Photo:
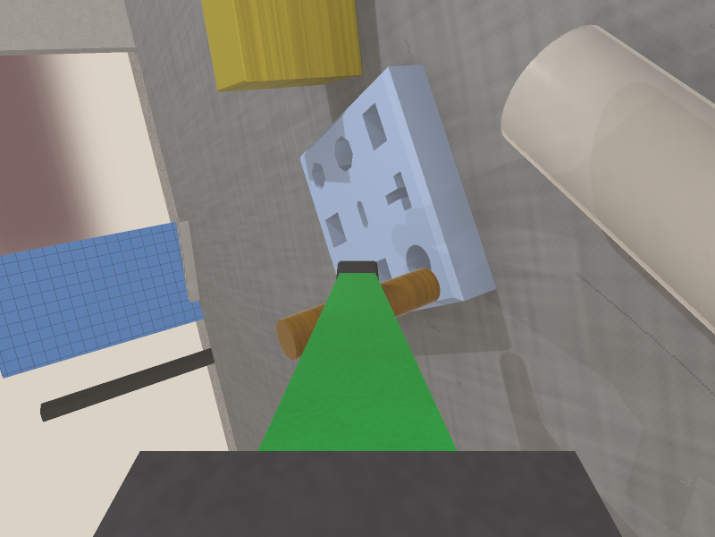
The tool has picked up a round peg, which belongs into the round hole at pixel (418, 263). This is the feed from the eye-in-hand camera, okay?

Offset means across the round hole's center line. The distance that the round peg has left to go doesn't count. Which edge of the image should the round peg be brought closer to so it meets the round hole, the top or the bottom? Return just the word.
top
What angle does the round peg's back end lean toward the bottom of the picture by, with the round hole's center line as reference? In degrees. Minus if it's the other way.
+2
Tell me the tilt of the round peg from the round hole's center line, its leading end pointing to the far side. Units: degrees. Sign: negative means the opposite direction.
-1
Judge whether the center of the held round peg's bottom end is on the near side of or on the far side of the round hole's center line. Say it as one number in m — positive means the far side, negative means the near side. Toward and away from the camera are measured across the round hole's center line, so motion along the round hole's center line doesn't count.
-0.012
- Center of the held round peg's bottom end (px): (427,285)
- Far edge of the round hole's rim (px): (407,267)
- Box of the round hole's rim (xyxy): [406, 244, 431, 282]
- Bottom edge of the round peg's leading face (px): (433,302)
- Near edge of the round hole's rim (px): (429,259)
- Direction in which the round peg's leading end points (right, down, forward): [0.83, -0.28, 0.49]
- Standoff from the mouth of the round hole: 0.008 m
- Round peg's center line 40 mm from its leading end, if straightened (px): (307,325)
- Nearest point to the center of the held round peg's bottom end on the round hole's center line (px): (397,270)
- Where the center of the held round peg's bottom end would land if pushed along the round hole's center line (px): (449,277)
